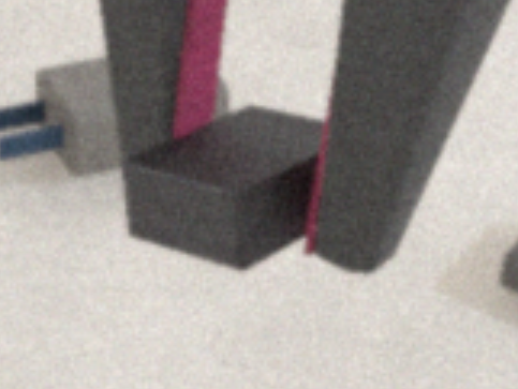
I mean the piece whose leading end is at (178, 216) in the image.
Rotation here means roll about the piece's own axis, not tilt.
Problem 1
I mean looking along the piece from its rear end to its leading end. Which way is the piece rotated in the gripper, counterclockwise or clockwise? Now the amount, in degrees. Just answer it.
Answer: 13° clockwise
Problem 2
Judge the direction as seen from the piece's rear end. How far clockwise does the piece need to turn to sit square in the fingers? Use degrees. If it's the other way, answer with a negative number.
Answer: -13
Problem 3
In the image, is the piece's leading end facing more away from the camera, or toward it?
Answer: toward
